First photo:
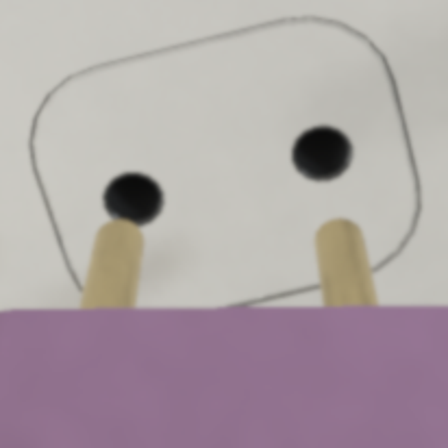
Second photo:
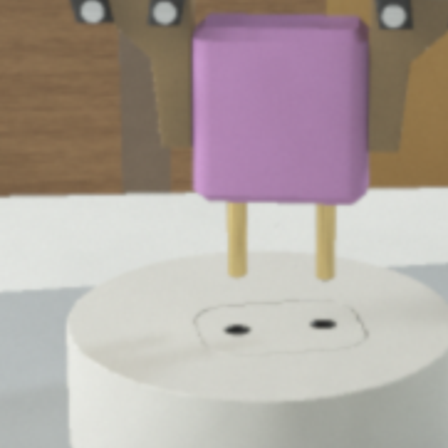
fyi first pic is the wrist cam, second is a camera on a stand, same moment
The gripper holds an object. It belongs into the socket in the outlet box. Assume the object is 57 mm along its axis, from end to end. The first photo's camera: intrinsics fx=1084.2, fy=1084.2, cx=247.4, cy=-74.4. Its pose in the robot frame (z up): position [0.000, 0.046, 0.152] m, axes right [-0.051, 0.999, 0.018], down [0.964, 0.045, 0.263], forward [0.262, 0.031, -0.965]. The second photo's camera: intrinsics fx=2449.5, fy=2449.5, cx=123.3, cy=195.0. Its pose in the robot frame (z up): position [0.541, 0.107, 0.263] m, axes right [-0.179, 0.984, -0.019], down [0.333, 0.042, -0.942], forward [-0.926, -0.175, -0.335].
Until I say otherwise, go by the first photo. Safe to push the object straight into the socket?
Not yet. Twist the object 14.7° counterclockwise, as seen from its back end. Then push it straight in.
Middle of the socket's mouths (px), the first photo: (227, 176)
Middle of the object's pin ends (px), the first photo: (229, 238)
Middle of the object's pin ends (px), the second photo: (281, 276)
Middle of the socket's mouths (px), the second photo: (280, 327)
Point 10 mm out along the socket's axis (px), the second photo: (280, 284)
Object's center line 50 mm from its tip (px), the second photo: (281, 54)
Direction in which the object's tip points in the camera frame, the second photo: [0.02, 0.94, 0.34]
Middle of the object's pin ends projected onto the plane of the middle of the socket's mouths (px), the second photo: (281, 326)
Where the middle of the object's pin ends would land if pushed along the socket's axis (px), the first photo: (229, 173)

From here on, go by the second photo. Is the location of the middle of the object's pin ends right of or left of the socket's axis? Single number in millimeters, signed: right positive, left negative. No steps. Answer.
+0.2

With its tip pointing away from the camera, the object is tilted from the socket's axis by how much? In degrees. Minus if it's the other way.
0.0
